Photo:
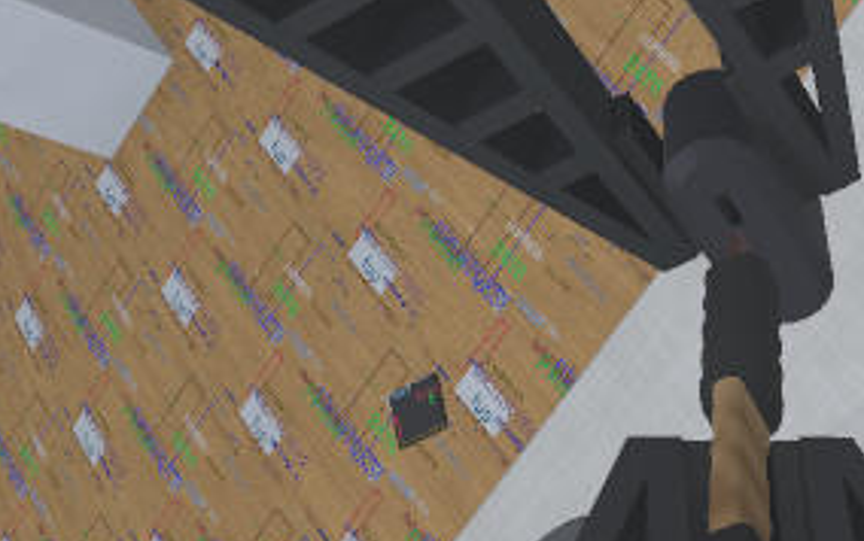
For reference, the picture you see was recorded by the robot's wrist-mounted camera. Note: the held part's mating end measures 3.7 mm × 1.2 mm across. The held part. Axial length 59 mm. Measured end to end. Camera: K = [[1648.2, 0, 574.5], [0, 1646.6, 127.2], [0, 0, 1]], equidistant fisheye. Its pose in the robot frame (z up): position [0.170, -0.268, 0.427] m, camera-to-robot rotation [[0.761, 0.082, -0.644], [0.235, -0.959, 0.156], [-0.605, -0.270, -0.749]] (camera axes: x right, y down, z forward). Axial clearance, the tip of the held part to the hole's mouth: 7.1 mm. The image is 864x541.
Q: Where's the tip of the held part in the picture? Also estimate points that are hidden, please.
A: (742,245)
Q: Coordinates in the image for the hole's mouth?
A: (729,210)
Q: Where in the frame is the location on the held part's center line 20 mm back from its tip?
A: (742,351)
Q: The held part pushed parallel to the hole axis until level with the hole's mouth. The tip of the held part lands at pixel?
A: (738,205)
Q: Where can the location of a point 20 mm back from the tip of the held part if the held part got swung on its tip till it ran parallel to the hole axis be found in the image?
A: (753,375)
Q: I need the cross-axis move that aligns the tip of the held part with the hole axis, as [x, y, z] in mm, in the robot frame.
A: [-0.9, -0.6, 0.2]
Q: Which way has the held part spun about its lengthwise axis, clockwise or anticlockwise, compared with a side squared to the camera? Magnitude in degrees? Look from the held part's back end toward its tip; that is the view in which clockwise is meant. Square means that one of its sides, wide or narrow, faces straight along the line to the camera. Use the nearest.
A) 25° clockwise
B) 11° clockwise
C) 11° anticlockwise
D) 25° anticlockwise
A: D
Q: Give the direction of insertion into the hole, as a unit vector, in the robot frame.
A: [-0.57, 0.63, -0.53]
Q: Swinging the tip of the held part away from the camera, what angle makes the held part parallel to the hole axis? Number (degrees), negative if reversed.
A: -8
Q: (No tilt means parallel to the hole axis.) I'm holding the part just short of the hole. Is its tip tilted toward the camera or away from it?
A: Away from the camera.
